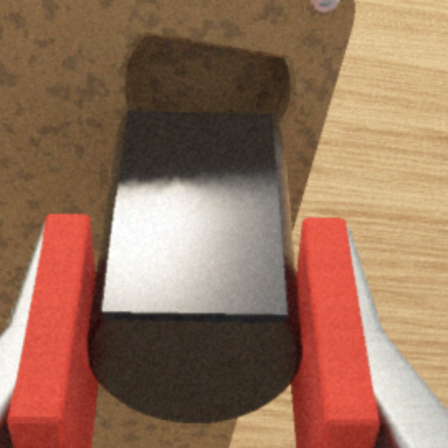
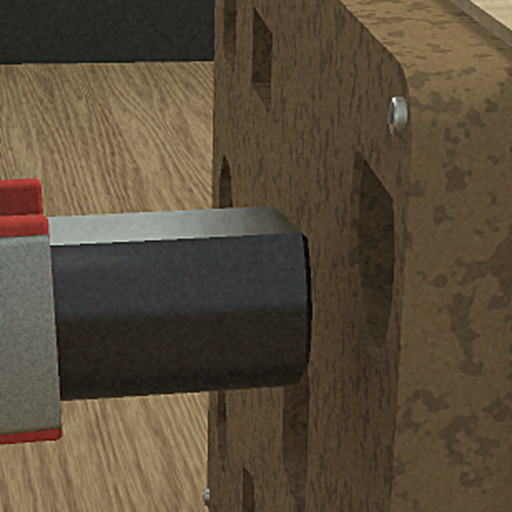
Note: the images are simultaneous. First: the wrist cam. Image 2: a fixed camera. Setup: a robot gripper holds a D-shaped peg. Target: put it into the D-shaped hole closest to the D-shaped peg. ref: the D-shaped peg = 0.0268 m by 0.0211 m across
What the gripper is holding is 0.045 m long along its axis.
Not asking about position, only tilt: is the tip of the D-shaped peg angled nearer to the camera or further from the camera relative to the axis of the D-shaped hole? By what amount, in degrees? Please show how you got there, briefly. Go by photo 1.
If it were straight, the D-shaped peg would be seen about 33° from end-on
It's seen about 35° from end-on
Its rear end leans 35 - 33 = 2° further from the camera, so its tip points nearer to the camera
So: 2° nearer
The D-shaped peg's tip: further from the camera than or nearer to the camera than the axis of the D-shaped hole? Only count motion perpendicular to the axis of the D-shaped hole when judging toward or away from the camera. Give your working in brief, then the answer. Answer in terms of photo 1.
Photo 1: tip at (199, 150), D-shaped hole at (207, 93)
Photo 2: tip at (294, 278), D-shaped hole at (370, 240)
Let g be the gap along the axis, d the offset away from photo 1's camera, and s the offset to the right in photo 1
s ≈ -0.8 mm
In photo 1 it looks 8.9 mm out along the axis: 0.5 g + 0.87 d = 8.9
In photo 2 it looks 9.5 mm out along the axis: 0.98 g + 0.04 d - 0.19 s = 9.5
Solving: g = 9.3 mm, d = 4.9 mm
So: further
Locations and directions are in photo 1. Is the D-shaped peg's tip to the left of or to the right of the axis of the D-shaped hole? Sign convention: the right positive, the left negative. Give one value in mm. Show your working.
Tip at (199, 150), D-shaped hole at (207, 93)
Gap along the axis ≈ 9.4 mm
Pushed straight in, it lands at (201, 119)
Its miss has a component of 4.6 px to the left
Scale that way ≈ 6.11 px/mm
Offset = 4.6 / 6.11 = 0.8 mm
So: -0.8
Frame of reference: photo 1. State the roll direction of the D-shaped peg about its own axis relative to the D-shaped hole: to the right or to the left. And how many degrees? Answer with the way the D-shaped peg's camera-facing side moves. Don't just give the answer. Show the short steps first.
Across its tip, its midline runs from (119, 149) to (279, 152)
Matched to the D-shaped hole, that would run from (120, 139) to (277, 162)
So it's rolled about 9° to the left
So: 9° left
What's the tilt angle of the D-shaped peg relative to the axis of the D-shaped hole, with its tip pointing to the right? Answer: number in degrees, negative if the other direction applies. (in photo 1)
-1
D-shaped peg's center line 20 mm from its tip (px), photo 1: (197, 232)
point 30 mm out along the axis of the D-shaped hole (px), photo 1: (202, 203)
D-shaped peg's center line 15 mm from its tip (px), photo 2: (174, 285)
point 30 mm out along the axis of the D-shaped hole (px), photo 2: (128, 243)
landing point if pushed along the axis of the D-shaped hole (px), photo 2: (368, 277)
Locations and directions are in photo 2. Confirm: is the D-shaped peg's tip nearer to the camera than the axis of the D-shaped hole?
no
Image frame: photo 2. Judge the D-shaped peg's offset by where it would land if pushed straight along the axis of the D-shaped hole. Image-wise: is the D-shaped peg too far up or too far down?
Too far down
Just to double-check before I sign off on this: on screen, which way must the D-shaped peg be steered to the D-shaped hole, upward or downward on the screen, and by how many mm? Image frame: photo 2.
Upward, 4.7 mm
